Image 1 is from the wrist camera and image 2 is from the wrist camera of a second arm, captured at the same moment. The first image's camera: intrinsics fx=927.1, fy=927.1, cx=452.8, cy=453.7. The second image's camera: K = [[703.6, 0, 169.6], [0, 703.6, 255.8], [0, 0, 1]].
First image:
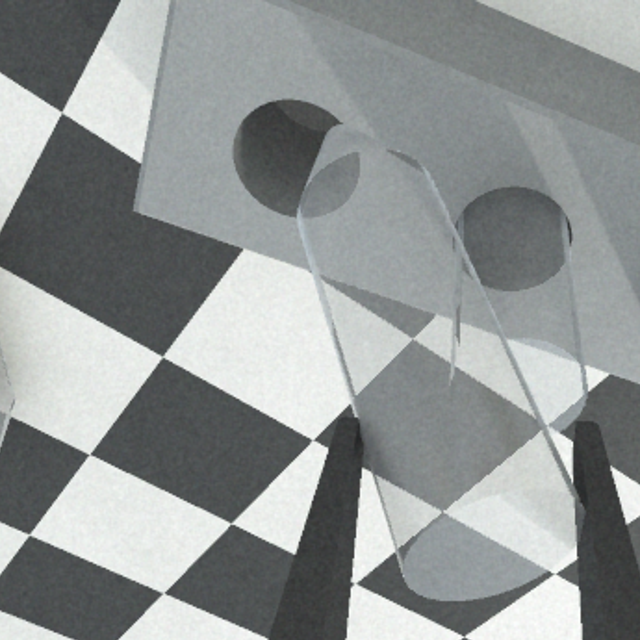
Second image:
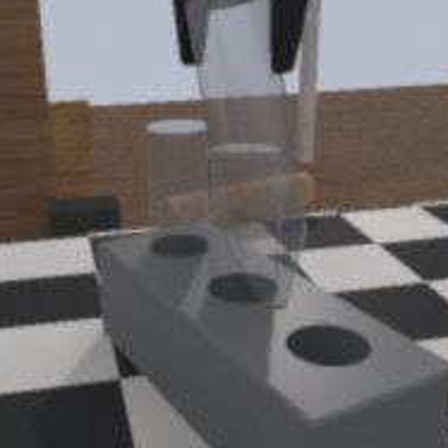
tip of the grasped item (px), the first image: (341, 139)
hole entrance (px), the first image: (296, 161)
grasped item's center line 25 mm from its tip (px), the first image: (378, 238)
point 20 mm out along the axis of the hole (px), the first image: (278, 221)
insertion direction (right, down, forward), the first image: [0.02, -0.70, 0.72]
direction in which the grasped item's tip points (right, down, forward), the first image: [-0.28, -0.76, 0.58]
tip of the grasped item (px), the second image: (276, 307)
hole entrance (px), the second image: (327, 344)
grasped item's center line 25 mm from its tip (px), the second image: (261, 211)
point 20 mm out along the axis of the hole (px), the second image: (332, 276)
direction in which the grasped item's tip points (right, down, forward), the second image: [0.17, 0.98, 0.08]
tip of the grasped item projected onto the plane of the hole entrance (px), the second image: (275, 348)
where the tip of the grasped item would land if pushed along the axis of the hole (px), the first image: (348, 106)

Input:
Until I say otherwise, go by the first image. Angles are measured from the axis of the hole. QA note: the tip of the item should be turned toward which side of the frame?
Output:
Right

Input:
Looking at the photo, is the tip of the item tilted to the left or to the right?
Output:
To the left.

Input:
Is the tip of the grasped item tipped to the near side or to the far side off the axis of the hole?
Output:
near side

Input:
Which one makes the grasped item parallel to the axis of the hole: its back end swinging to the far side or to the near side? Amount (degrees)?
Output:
near side, 2°

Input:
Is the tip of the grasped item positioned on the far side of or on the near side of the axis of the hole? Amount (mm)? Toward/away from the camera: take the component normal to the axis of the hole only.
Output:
near side, 12.7 mm

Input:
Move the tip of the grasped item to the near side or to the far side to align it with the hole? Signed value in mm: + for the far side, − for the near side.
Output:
12.7

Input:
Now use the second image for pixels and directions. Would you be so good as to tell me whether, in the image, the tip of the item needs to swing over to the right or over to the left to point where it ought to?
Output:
It needs to swing 11° over to the left.

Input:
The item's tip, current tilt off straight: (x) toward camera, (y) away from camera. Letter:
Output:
x
